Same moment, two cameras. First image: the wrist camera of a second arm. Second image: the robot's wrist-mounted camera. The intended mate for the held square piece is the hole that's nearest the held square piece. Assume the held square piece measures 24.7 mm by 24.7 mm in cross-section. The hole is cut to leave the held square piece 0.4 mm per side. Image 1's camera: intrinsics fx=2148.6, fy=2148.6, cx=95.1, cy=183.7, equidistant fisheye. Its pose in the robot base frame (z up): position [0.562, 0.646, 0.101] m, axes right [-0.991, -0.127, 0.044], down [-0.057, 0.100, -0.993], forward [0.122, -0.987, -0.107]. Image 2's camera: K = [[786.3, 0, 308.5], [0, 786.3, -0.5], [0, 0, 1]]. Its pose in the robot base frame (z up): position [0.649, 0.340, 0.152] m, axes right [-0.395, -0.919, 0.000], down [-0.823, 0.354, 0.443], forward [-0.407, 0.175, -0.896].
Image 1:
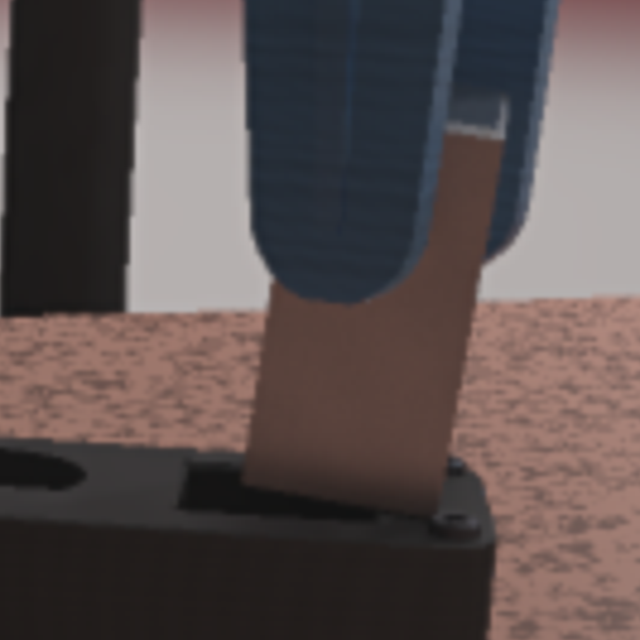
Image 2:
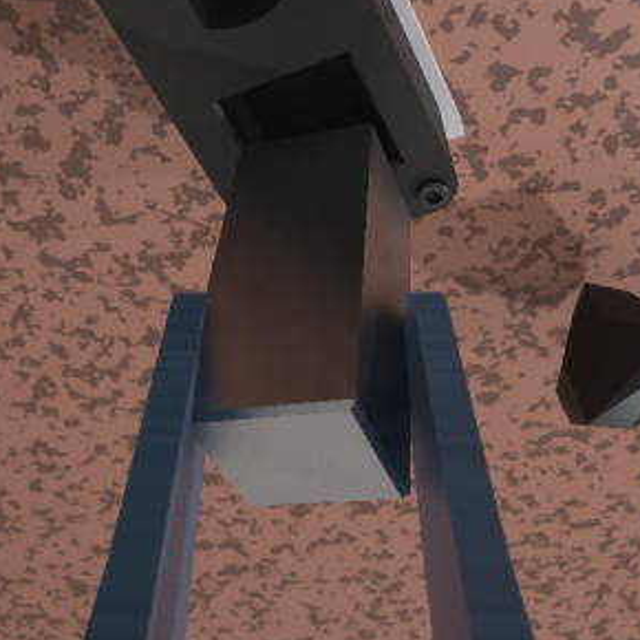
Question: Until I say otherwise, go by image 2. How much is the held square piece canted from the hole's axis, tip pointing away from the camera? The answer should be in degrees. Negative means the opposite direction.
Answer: -8.4

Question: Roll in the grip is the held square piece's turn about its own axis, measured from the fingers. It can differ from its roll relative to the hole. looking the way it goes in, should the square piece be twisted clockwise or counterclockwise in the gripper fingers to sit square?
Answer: clockwise

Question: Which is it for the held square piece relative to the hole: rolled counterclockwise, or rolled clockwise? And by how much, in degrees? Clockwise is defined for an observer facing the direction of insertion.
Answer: clockwise, 5.0 degrees

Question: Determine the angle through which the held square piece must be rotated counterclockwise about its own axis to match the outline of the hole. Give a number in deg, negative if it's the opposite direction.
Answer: 5.0

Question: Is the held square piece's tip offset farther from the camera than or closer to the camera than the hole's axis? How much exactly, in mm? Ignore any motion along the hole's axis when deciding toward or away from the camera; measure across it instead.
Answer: farther, 7.9 mm
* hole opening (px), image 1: [279, 490]
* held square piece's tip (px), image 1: [347, 471]
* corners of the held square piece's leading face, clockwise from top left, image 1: [272, 425], [439, 455], [428, 522], [247, 489]
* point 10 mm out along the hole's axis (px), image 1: [284, 415]
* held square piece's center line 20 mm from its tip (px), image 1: [371, 327]
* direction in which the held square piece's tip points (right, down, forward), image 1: [-0.12, 0.96, 0.27]
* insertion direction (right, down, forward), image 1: [-0.04, 0.99, 0.11]
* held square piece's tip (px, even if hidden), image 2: [328, 178]
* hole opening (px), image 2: [310, 133]
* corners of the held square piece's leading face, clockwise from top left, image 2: [248, 145], [368, 123], [404, 209], [292, 226]
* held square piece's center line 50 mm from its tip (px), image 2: [295, 459]
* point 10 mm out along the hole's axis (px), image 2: [310, 168]
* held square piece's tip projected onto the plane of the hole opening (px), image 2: [327, 167]
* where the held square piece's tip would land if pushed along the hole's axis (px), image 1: [345, 494]
